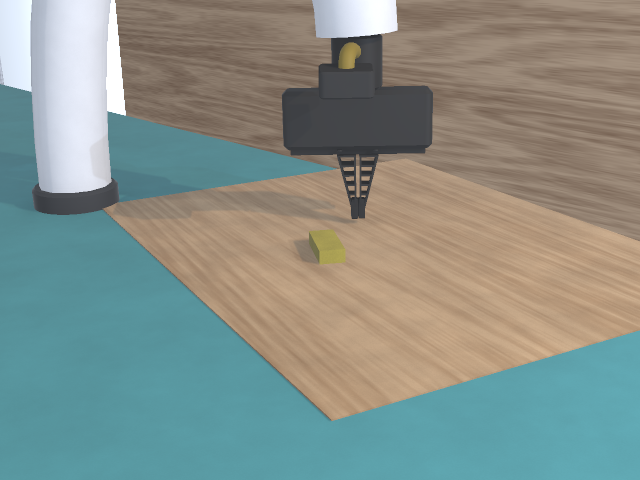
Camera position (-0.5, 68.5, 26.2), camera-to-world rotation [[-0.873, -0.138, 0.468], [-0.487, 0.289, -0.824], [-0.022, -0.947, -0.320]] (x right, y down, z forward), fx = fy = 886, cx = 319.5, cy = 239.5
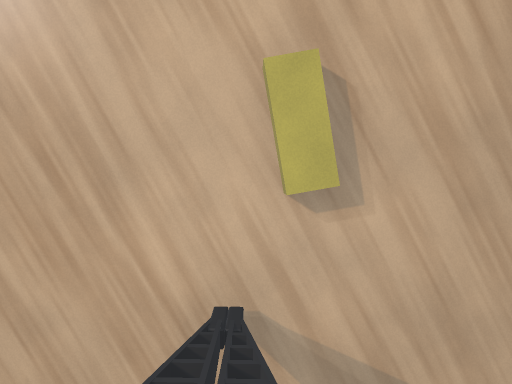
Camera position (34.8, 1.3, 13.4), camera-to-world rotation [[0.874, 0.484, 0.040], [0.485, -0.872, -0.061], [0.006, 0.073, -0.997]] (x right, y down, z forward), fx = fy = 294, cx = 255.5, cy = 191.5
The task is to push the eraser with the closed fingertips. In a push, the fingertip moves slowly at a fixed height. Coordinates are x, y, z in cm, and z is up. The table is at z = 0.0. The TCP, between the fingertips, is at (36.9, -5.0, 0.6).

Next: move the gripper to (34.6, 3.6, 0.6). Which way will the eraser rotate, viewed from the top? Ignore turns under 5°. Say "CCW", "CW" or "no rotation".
no rotation
